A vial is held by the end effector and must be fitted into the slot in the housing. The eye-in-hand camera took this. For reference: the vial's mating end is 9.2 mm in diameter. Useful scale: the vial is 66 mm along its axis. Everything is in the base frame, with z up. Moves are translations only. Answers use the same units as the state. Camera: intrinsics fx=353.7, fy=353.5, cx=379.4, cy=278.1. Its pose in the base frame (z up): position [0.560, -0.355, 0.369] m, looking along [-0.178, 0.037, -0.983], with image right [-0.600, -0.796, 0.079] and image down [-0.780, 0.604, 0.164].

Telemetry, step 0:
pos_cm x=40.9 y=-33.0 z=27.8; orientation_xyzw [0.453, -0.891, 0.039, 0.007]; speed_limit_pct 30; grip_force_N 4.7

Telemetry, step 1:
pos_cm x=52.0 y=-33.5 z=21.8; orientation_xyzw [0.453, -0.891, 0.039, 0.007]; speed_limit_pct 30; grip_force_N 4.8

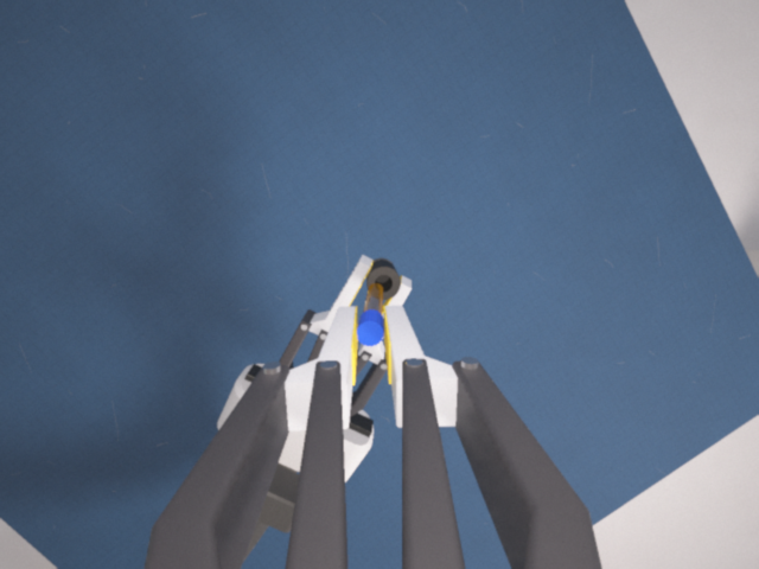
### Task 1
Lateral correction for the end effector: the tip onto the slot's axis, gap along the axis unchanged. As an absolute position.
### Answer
x=51.8 y=-34.0 z=21.8
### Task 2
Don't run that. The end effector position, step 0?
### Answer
x=40.9 y=-33.0 z=27.8
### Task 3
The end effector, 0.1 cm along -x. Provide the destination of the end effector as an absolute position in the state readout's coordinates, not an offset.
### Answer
x=51.9 y=-33.5 z=21.8
